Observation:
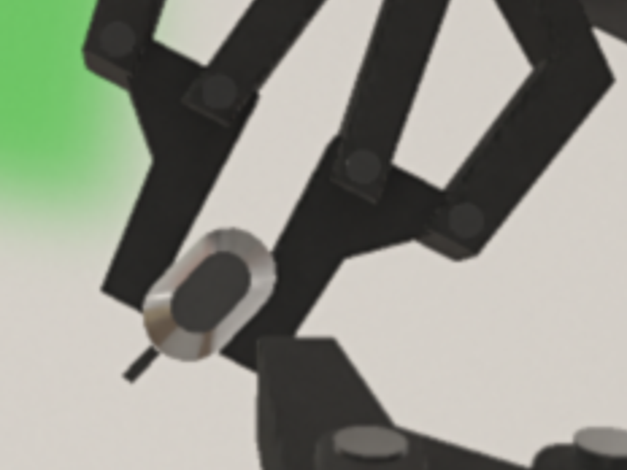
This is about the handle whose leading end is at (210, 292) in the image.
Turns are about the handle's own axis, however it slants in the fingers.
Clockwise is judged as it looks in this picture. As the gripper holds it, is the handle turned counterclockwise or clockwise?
clockwise
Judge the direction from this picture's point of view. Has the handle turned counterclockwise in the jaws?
no
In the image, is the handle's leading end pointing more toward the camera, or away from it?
toward
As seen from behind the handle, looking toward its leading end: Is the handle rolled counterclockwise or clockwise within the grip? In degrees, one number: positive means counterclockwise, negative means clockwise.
+16
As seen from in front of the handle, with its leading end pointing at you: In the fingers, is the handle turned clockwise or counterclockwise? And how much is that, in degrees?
clockwise, 16 degrees
